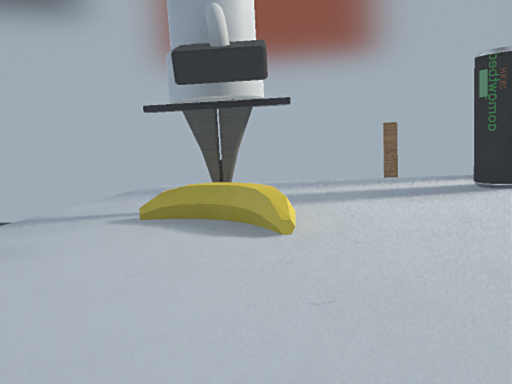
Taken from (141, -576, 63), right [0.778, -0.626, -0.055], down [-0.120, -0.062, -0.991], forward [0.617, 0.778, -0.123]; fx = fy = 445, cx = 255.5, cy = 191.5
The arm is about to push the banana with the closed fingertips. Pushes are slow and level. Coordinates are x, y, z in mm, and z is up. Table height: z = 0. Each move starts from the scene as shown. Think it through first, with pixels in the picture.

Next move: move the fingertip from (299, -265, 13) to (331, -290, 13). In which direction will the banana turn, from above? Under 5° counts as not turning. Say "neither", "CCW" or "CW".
Center of mass: (224, 203)
Path: (167, 207) to (219, 204)
The line of the push goes through the center of mass.
The fingertip meets that side 68° from head-on, so it slides along it, and the force ends up left of the center of mass.
That turns it clockwise.
Answer: CW

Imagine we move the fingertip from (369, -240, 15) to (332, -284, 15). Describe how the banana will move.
Center of mass: (224, 203)
Path: (222, 192) to (215, 200)
Looking along the push, its line passes 7 mm right of the center of mass.
Pushing on the right turns it counterclockwise.
Answer: It slides, and turns counterclockwise by about 15° (seen from above).
